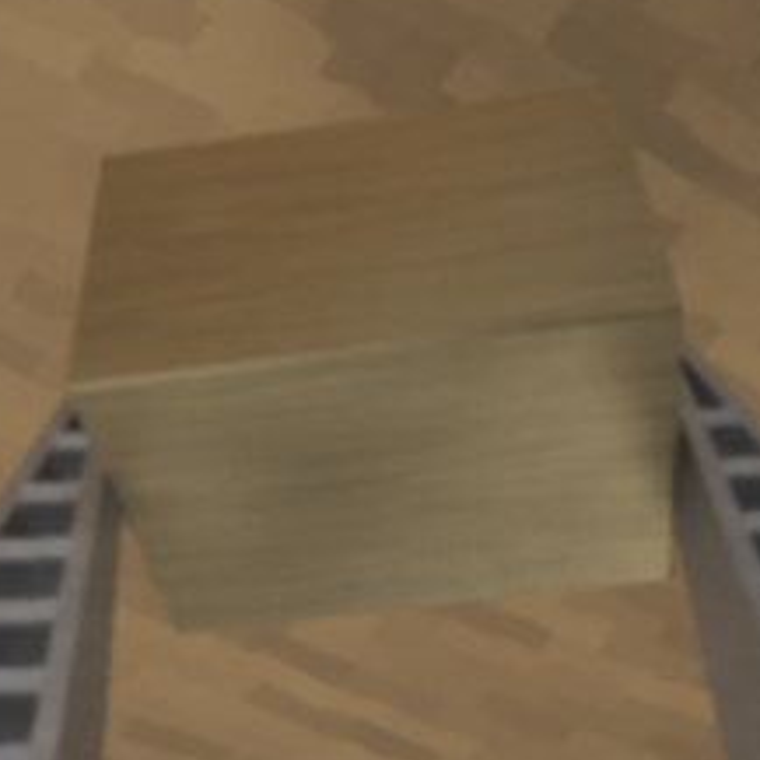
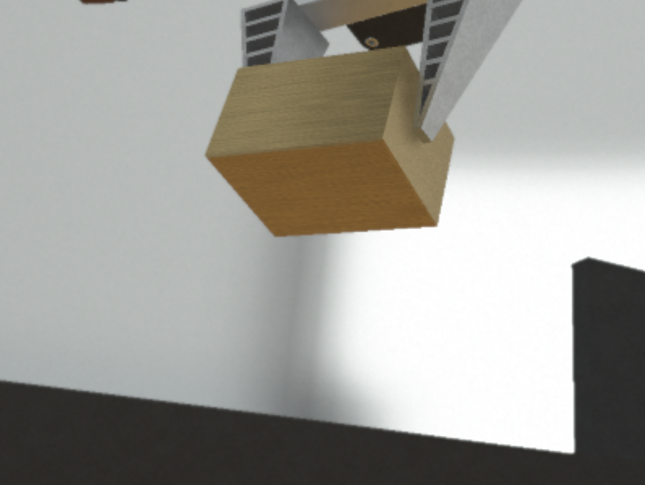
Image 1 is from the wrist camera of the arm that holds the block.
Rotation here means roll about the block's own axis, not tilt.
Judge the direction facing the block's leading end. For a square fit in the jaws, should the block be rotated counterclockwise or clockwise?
counterclockwise
